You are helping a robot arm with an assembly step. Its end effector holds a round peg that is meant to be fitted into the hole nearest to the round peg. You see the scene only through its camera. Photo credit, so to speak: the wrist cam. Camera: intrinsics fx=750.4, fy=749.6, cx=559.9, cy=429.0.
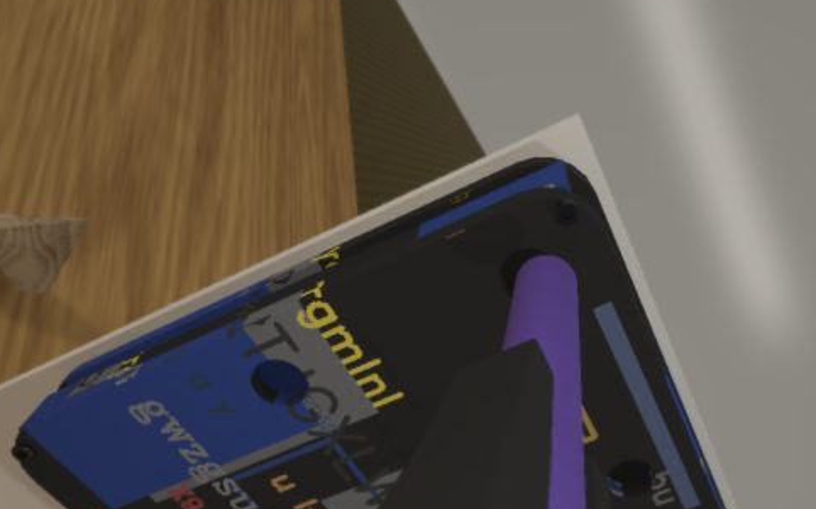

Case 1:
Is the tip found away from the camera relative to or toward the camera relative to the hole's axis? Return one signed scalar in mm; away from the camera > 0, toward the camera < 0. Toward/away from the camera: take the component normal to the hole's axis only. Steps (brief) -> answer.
Tip at (546, 285), hole at (529, 276)
Gap along the axis ≈ 7.0 mm
Pushed straight in, it lands at (545, 269)
Its miss has a component of 5.7 px toward the camera
Scale that way ≈ 4.59 px/mm
Offset = 5.7 / 4.59 = 1.2 mm
So: -1.2
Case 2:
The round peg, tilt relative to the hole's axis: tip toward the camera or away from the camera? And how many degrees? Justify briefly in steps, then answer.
If it were straight, the round peg would be seen about 26° from end-on
It's seen about 18° from end-on
Its rear end leans 26 - 18 = 8° toward the camera, so its tip points away from the camera
So: 8° away
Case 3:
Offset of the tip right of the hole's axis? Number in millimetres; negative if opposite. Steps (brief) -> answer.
Tip at (546, 285), hole at (529, 276)
Gap along the axis ≈ 7.0 mm
Pushed straight in, it lands at (545, 269)
Its miss has a component of 15.9 px right
Scale that way ≈ 4.96 px/mm
Offset = 15.9 / 4.96 = 3.2 mm
So: 3.2
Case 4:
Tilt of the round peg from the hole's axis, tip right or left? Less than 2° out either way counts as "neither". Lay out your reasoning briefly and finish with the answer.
Tip at (546, 285)
20 mm back along its center line: (543, 322)
If it were straight, that would be at (551, 336)
The difference has a component of 6.5 px left
At about 5.84 px/mm, that's 6.5 / 5.84 = 1.1 mm
Its rear end leans asin(1.1 / 20) = 3° that way, so its tip points right
So: right
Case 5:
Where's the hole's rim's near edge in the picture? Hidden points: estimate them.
(527, 248)
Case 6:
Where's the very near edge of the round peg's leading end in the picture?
(544, 255)
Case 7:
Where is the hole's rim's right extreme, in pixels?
(559, 274)
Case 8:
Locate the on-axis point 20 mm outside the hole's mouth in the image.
(531, 324)
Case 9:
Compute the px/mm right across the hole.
5.0
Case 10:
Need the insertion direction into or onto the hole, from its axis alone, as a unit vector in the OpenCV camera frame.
[-0.05, -0.60, 0.80]
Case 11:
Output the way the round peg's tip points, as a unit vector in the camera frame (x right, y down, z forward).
[0.01, -0.48, 0.88]
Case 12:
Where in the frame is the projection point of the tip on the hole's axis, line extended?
(530, 292)
